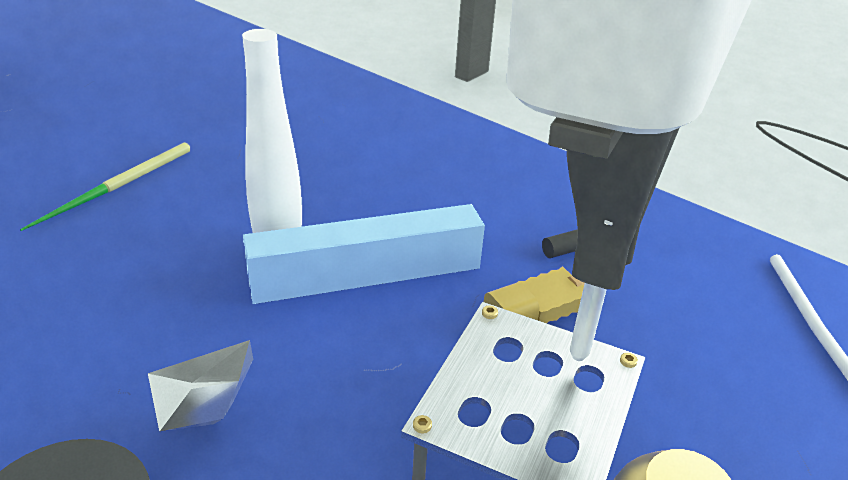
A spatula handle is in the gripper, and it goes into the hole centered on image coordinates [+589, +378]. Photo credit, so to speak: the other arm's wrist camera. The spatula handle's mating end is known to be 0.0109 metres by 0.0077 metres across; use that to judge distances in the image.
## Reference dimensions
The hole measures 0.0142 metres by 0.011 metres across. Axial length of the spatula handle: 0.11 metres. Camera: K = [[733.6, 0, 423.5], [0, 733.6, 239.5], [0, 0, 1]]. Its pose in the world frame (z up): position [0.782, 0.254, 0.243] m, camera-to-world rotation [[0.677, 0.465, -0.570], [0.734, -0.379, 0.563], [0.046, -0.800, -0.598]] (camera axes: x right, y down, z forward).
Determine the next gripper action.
Roll the spatula handle 3.2° clockwise, as seen from its top. Move the spatula handle 5.8 mm right and 2.2 mm closer to the camera. Then guide it straight in.

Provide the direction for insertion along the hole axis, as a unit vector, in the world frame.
[0.00, 0.00, -1.00]

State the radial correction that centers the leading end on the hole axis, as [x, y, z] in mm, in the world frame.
[6.2, 0.7, 0.0]

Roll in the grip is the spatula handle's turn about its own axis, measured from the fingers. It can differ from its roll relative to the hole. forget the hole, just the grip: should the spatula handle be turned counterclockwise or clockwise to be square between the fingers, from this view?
clockwise

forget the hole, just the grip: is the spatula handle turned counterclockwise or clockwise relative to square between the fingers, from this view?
counterclockwise

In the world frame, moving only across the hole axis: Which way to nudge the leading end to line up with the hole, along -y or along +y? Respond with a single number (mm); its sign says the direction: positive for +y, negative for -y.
0.7

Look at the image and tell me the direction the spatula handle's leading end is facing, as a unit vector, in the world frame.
[0.00, 0.00, -1.00]
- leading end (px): (578, 355)
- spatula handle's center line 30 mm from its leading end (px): (593, 295)
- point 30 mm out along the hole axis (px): (604, 321)
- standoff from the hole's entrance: 8.2 mm
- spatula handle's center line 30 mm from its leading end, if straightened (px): (593, 295)
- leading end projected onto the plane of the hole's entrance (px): (575, 370)
